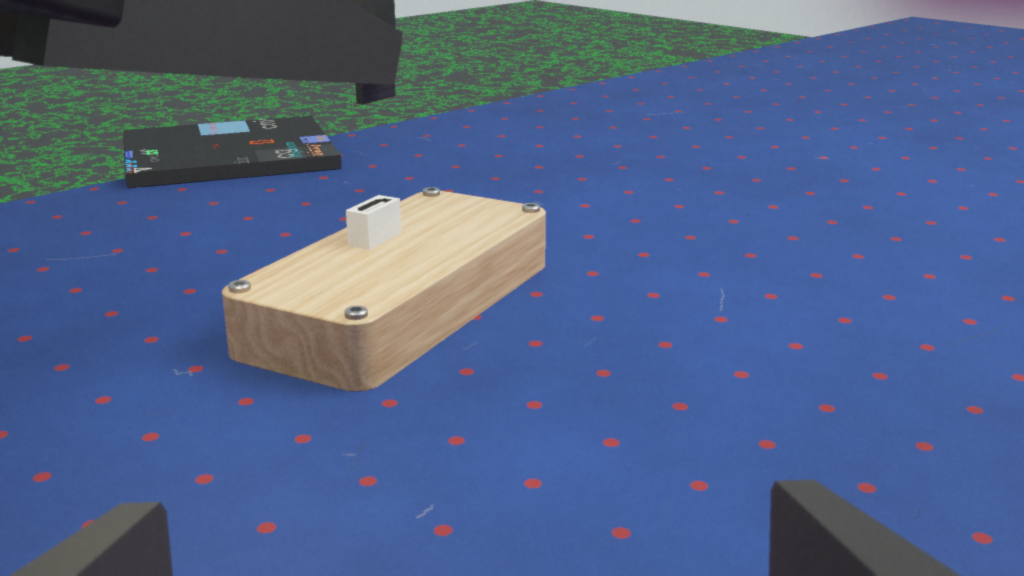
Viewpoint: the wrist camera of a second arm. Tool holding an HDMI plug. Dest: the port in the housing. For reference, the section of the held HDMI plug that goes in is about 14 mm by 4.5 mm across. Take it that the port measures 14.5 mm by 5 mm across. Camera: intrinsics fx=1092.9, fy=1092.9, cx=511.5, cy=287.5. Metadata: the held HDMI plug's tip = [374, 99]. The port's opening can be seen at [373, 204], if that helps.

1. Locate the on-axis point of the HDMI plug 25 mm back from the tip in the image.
[369, 12]
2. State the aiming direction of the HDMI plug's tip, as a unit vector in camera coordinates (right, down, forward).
[0.00, 0.93, 0.38]
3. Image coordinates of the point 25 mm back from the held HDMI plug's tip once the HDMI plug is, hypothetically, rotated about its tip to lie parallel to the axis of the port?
[369, 12]
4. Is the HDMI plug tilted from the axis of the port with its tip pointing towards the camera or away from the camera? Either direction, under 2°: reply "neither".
neither
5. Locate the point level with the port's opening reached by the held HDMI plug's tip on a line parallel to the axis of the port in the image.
[379, 205]
